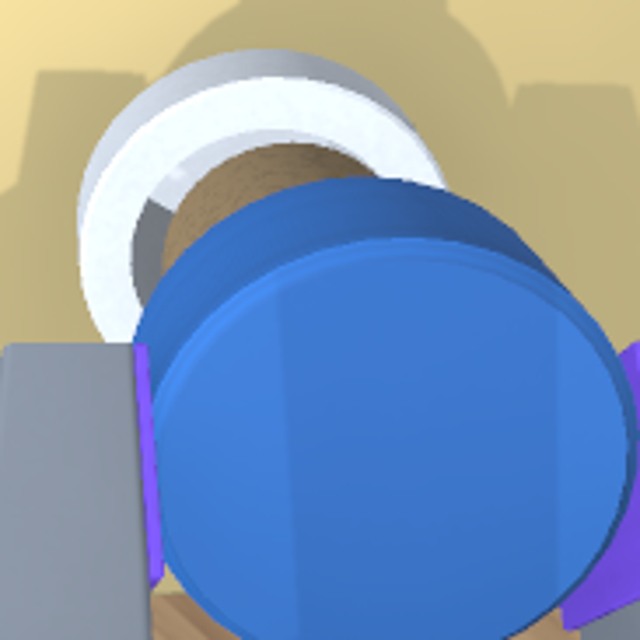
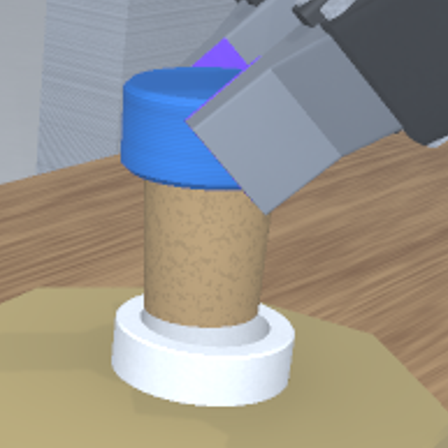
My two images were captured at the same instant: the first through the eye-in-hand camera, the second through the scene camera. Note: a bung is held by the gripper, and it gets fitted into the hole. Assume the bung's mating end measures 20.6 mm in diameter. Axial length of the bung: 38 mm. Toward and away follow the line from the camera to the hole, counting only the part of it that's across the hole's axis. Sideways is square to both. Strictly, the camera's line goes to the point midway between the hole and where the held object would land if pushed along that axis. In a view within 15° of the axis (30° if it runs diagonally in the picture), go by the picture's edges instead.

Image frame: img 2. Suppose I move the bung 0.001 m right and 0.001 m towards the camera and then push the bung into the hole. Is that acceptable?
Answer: No. Swing the bung's back end 3° right, pivoting on its leading end. Then make that move, and push it straight in.
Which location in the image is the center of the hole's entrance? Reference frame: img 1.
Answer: [266, 256]
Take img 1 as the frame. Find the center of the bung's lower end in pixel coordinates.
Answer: [284, 258]
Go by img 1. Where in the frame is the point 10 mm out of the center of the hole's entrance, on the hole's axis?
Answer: [282, 306]
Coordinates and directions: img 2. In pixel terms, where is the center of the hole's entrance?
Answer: [204, 321]
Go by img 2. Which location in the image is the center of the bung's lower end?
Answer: [200, 307]
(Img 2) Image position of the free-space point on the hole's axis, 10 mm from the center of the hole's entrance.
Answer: [211, 264]
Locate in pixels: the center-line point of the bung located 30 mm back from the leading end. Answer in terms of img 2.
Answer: [212, 130]
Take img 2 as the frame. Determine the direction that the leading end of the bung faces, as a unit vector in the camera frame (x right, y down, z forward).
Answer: [-0.02, 0.93, 0.37]
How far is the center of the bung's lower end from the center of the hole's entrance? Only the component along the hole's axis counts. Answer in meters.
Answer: 0.002 m
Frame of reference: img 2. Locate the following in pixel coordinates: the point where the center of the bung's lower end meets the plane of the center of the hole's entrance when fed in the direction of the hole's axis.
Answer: [199, 318]
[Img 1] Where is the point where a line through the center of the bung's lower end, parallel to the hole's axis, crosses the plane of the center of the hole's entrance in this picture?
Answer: [281, 248]
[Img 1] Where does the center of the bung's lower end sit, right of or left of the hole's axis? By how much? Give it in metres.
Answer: right, 0.001 m
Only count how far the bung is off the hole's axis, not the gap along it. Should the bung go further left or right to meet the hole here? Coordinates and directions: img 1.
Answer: left
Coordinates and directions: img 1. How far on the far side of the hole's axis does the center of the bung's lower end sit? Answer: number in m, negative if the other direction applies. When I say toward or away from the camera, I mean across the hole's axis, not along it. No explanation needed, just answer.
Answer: 0.000
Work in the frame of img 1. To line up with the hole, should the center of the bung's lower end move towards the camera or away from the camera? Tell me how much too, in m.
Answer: 0.000 m
